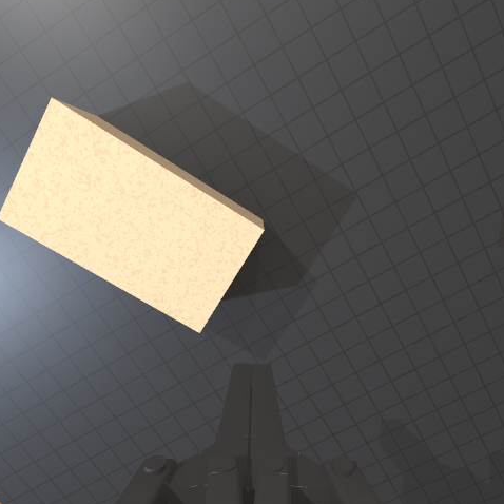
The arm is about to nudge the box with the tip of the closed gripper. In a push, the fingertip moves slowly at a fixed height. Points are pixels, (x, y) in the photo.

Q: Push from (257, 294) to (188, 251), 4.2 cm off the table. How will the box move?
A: It slides along with almost no turn.
